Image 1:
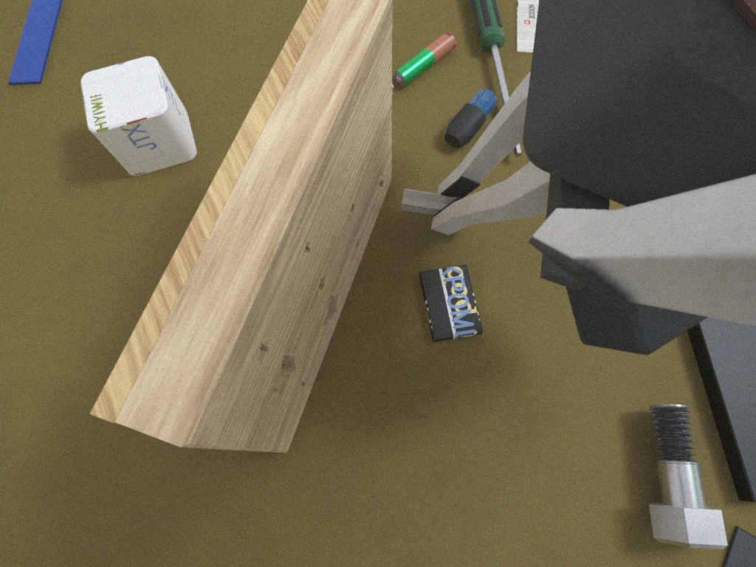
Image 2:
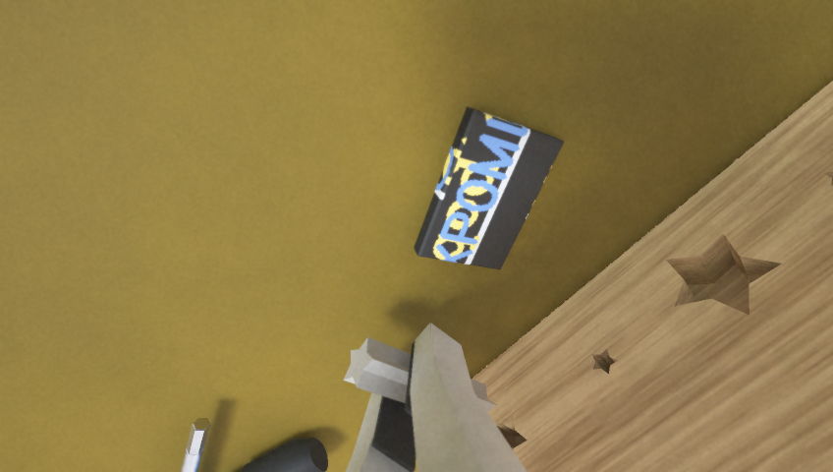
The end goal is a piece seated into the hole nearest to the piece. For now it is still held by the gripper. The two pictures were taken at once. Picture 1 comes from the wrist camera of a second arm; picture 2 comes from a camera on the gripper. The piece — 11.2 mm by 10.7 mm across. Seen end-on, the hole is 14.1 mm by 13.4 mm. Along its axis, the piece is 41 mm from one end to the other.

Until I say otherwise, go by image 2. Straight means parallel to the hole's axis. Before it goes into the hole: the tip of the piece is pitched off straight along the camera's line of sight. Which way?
Toward the lens

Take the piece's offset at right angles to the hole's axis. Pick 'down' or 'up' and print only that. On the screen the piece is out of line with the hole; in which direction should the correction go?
down

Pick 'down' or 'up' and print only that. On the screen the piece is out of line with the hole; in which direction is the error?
up

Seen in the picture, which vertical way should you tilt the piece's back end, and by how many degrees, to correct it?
Up, 7°

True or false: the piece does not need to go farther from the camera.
True
